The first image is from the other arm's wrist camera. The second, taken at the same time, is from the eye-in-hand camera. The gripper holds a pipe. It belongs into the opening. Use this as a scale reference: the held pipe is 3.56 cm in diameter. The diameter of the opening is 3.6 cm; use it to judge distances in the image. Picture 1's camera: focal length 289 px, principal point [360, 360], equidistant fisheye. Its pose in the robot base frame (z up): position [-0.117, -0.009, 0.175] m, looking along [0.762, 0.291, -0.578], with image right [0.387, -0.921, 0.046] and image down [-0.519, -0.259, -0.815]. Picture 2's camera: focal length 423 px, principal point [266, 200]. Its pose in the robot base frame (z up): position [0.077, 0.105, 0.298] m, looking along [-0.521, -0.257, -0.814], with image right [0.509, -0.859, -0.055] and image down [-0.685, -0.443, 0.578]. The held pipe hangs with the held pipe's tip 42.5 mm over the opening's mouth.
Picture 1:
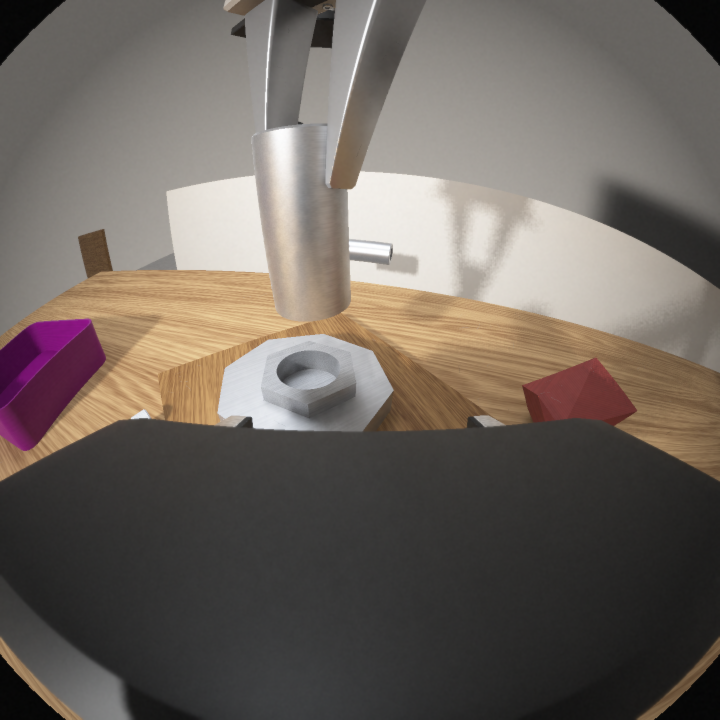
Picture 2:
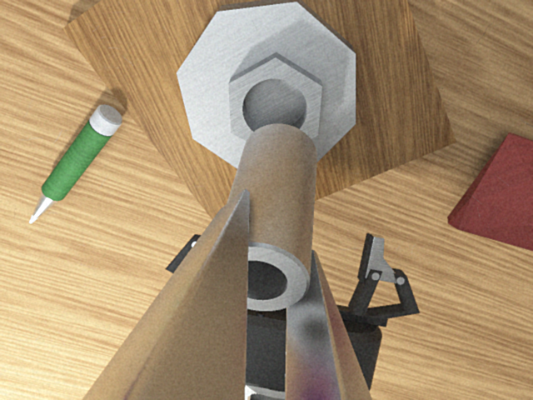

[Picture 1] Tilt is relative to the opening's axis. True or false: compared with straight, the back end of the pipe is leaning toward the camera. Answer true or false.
true
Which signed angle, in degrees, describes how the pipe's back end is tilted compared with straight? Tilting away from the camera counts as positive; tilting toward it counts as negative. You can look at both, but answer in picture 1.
-4°
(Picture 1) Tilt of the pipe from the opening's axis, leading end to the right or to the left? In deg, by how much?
4 degrees right
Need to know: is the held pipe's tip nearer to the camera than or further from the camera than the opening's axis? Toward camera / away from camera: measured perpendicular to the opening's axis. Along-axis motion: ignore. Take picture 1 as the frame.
Nearer
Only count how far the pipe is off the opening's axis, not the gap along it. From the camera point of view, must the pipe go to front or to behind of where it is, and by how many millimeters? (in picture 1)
To behind, 5.1 mm
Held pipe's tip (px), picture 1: [313, 301]
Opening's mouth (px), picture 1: [308, 368]
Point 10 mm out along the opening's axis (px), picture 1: [307, 353]
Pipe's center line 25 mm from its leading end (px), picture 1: [307, 250]
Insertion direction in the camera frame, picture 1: [-0.05, 0.81, 0.58]
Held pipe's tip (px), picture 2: [279, 156]
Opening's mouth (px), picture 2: [274, 110]
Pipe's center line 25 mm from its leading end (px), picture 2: [274, 188]
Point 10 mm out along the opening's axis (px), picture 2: [273, 118]
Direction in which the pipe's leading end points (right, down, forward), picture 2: [0.12, -0.64, 0.76]
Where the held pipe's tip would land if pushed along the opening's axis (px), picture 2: [282, 119]
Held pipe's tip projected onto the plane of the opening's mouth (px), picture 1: [316, 373]
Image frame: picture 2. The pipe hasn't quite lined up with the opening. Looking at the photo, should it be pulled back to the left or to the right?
It should be pulled back to the left.
